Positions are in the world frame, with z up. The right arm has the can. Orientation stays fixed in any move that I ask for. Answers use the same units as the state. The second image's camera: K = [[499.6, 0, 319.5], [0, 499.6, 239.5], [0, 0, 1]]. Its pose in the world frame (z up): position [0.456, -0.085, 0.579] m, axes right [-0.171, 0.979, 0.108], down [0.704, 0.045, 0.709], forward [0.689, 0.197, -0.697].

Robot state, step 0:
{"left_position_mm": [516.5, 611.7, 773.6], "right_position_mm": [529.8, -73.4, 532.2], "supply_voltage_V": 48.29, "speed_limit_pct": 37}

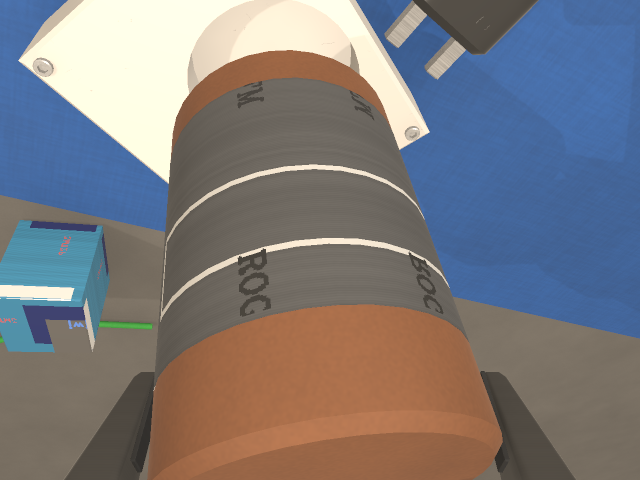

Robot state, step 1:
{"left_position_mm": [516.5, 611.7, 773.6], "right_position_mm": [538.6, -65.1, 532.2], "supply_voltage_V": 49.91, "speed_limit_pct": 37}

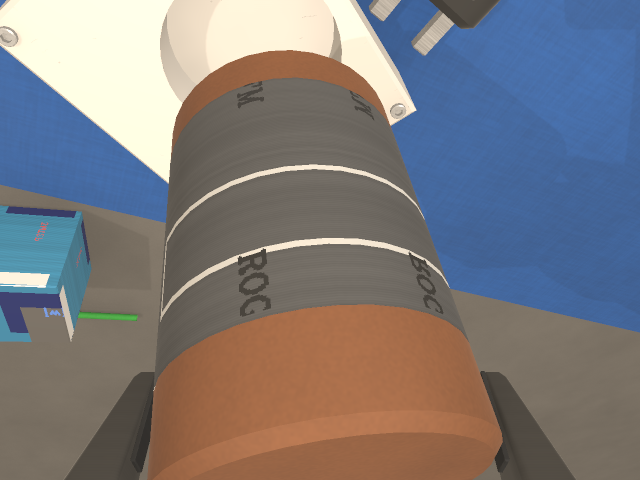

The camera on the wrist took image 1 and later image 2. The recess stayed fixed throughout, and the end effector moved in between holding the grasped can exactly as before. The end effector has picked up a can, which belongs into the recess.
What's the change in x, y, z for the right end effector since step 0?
[8.8, 8.3, 0.0]
